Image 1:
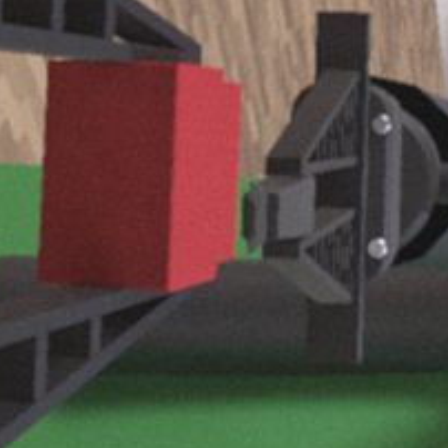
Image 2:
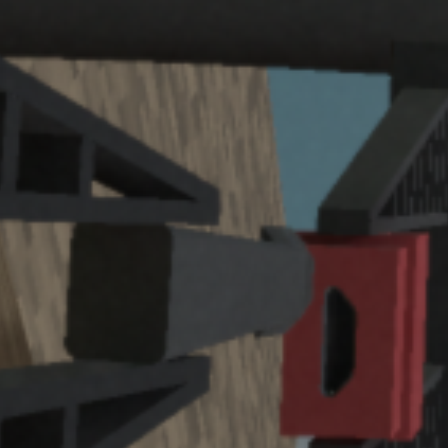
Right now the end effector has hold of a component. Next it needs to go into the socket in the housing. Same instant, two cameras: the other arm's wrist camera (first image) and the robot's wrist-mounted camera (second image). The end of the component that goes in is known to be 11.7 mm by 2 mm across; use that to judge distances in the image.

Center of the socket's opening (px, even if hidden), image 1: (190, 167)
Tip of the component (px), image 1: (251, 219)
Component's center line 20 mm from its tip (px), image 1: (270, 212)
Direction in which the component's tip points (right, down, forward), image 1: [0.02, -0.04, -1.00]
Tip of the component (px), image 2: (307, 280)
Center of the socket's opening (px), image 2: (338, 342)
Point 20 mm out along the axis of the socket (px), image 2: (314, 356)
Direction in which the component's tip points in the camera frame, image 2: [0.16, 0.05, 0.99]
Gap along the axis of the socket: 24.8 mm
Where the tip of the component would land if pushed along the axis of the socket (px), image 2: (339, 270)
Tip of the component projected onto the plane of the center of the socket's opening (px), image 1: (185, 232)

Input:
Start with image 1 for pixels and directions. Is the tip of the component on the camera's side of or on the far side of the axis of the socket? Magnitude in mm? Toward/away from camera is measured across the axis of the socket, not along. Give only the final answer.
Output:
1.9 mm to the far side

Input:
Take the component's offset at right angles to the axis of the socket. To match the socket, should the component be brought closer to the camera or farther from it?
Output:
Closer

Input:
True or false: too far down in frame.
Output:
True

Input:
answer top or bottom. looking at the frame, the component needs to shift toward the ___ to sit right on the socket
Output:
top

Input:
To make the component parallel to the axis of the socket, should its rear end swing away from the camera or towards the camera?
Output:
Towards

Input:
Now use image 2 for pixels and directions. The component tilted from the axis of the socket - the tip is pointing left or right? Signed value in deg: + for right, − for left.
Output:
12

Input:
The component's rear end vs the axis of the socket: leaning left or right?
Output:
Left

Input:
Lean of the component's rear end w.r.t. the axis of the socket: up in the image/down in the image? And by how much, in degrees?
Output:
1° up
